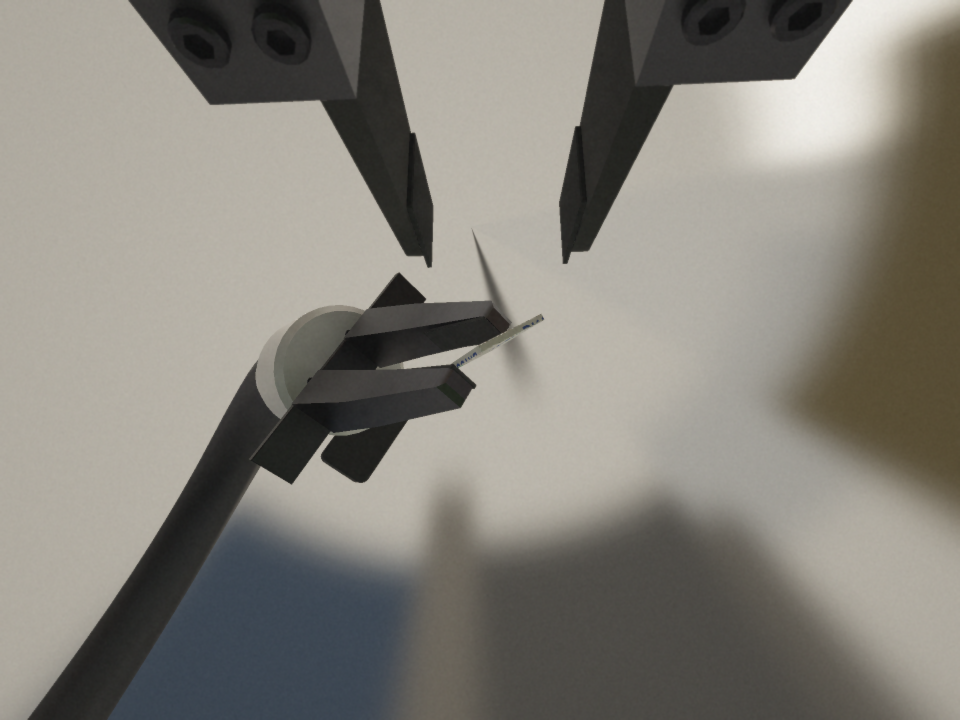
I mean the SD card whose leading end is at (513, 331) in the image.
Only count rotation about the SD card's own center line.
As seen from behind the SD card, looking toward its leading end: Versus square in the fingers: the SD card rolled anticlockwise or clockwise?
Anticlockwise
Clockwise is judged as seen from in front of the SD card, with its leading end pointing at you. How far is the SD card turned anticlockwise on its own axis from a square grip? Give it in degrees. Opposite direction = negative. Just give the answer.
-28.0
